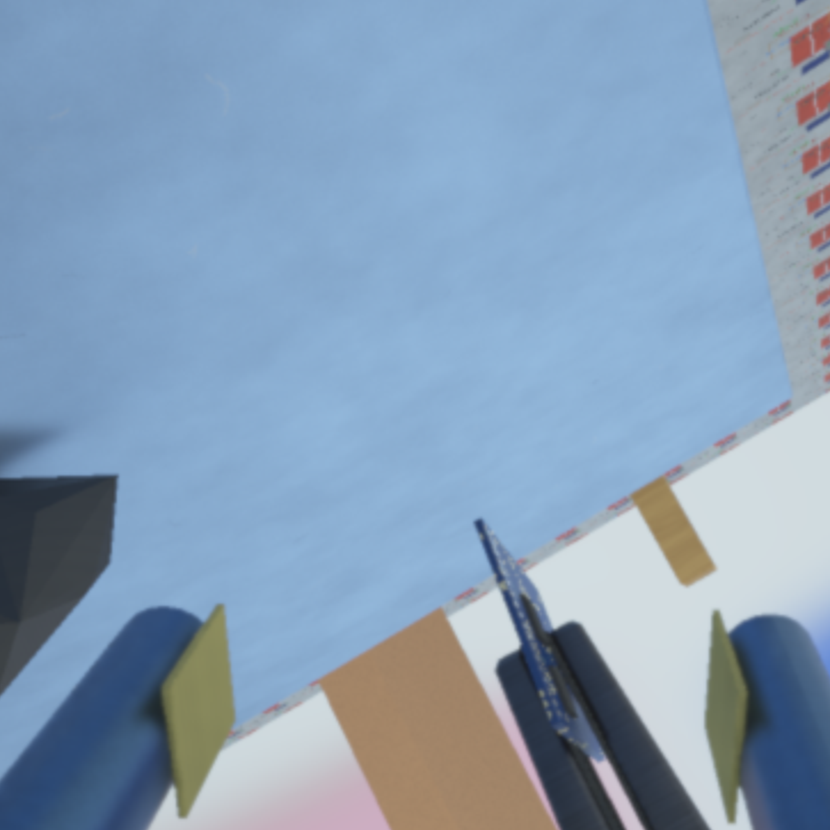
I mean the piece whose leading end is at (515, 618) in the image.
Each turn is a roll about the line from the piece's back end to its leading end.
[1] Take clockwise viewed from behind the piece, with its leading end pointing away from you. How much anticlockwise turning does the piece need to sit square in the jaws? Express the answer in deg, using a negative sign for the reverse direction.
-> -6
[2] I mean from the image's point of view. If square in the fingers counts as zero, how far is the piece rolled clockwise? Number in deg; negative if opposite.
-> +6
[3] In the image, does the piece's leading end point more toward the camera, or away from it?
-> toward
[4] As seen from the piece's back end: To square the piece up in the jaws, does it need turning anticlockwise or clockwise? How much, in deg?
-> clockwise, 6°
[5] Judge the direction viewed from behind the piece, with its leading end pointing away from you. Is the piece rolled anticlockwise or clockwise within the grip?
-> anticlockwise
